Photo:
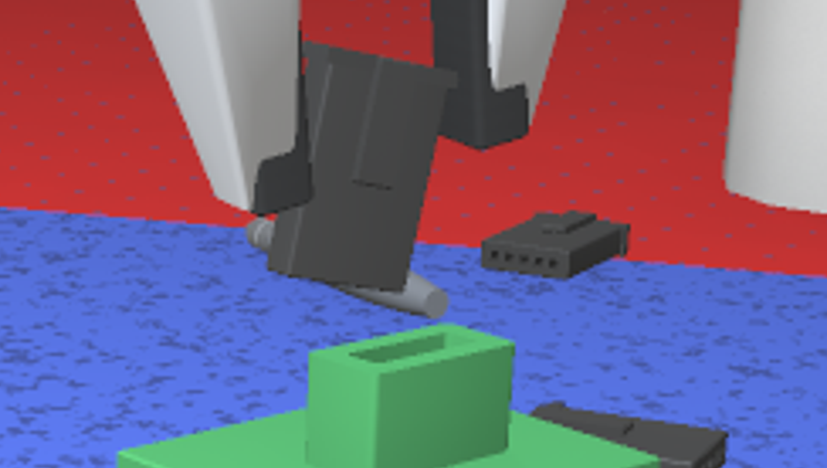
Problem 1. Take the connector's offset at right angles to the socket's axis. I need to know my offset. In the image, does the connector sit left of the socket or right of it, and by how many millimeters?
Left of it, 10.2 mm
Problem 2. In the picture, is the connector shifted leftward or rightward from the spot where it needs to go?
It's shifted leftward.
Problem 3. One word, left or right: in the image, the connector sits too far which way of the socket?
left
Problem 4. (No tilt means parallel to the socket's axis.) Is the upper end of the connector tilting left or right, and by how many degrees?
Right, 10 degrees
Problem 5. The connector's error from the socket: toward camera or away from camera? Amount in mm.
Toward camera, 9.1 mm.
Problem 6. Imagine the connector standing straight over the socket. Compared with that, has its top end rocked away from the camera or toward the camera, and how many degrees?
Away from the camera, 9 degrees.
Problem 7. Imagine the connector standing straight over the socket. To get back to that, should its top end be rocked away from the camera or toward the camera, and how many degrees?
Toward the camera, 9 degrees.
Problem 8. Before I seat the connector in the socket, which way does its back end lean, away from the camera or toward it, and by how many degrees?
Away from the camera, by 9 degrees.
